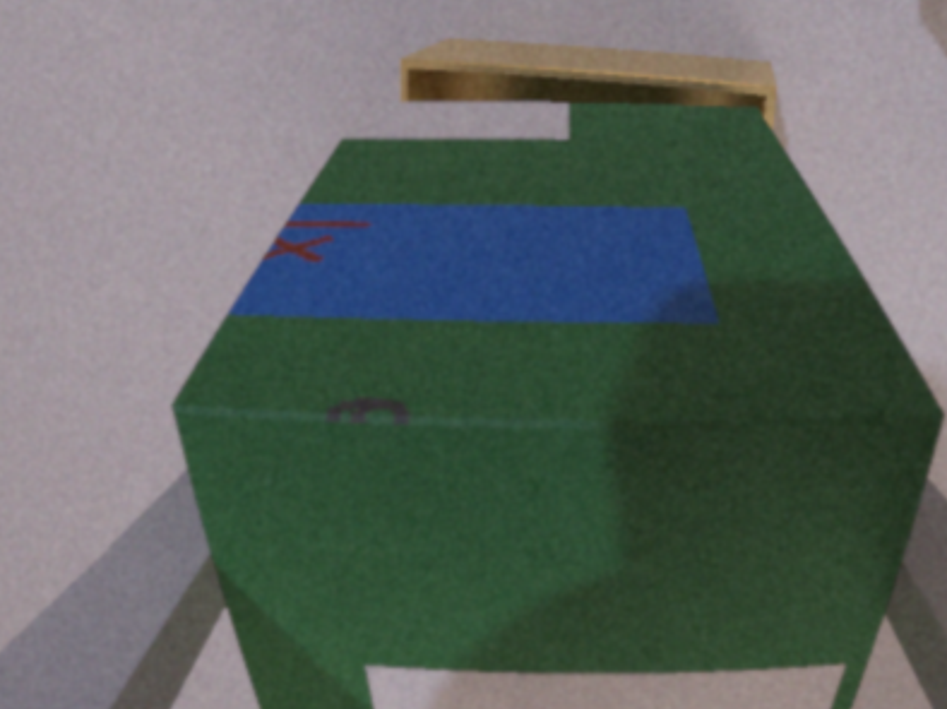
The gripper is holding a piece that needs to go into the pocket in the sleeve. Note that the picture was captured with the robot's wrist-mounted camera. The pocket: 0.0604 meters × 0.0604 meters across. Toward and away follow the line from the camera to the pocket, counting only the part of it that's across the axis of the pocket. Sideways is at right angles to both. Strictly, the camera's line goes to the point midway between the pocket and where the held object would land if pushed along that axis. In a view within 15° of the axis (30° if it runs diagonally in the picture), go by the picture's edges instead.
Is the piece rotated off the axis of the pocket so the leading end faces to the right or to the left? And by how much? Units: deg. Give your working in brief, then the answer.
Leading end at (559, 278)
50 mm back along its center line: (557, 477)
If it were straight, that would be at (478, 438)
The difference has a component of 88.7 px to the right
At about 8.81 px/mm, that's 88.7 / 8.81 = 10.1 mm
Its rear end leans asin(10.1 / 50) = 12° that way, so its leading end points to the left
Answer: 12° left

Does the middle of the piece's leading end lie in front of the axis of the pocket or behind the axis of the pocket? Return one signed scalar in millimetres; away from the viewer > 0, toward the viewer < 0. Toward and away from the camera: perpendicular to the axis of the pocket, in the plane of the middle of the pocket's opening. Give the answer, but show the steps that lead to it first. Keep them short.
Leading end at (559, 278), pocket at (573, 251)
Gap along the axis ≈ 13.1 mm
Pushed straight in, it lands at (573, 250)
Its miss has a component of 0.9 px toward the viewer
Scale that way ≈ 5.35 px/mm
Offset = 0.9 / 5.35 = 0.2 mm
Answer: -0.2

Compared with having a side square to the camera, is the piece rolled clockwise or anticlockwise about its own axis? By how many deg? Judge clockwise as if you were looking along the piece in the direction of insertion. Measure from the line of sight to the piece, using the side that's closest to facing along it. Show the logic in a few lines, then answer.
Across its leading end, its midline runs from (379, 275) to (740, 280)
Square to the camera, that would run from (379, 275) to (740, 280)
So it's rolled about 0°
Answer: 0°

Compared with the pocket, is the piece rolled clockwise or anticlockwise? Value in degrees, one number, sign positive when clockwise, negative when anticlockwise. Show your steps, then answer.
Across its leading end, its midline runs from (379, 275) to (740, 280)
Matched to the pocket, that would run from (379, 272) to (739, 283)
So it's rolled about 1° anticlockwise
Answer: -1

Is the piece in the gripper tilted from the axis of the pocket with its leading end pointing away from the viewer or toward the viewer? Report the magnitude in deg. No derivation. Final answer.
1° toward

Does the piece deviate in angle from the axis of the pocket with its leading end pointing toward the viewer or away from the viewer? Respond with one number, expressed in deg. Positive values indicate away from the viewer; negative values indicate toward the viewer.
-1
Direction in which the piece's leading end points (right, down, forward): [0.01, -0.42, 0.91]
